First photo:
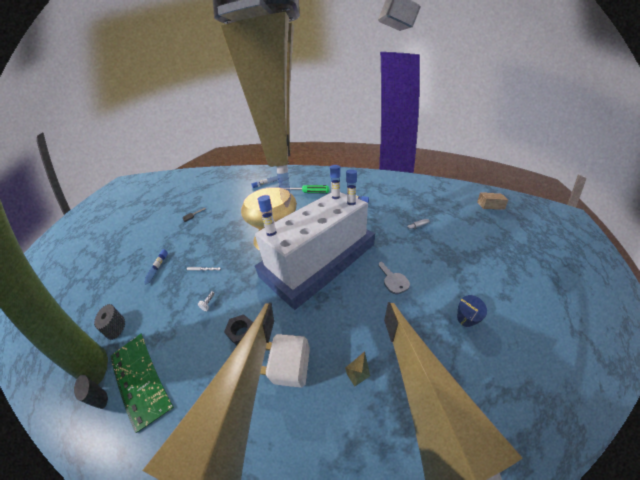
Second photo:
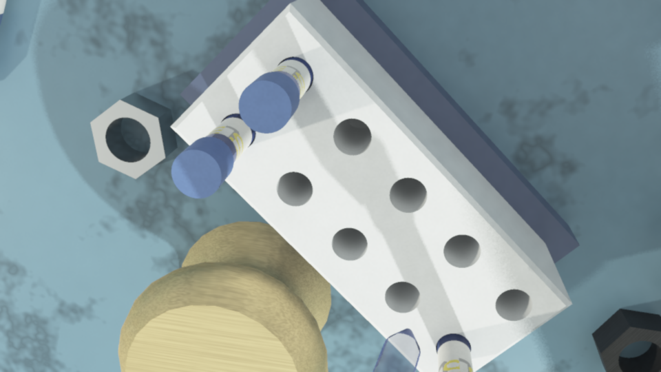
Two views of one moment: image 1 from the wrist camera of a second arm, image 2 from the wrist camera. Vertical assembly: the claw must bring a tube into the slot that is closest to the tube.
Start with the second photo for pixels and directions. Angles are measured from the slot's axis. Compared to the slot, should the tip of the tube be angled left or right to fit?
Left.
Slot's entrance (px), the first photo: (290, 222)
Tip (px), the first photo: (287, 207)
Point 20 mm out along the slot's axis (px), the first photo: (287, 204)
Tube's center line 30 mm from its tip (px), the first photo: (283, 175)
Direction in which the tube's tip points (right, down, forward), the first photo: [0.07, 0.90, 0.44]
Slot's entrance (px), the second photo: (402, 297)
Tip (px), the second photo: (408, 332)
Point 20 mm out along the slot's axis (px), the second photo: (401, 334)
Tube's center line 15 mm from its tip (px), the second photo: (396, 364)
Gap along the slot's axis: 19 mm
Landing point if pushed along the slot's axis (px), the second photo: (408, 297)
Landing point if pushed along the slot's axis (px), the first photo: (289, 223)
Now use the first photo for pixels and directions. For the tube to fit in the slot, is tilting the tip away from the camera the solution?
Yes
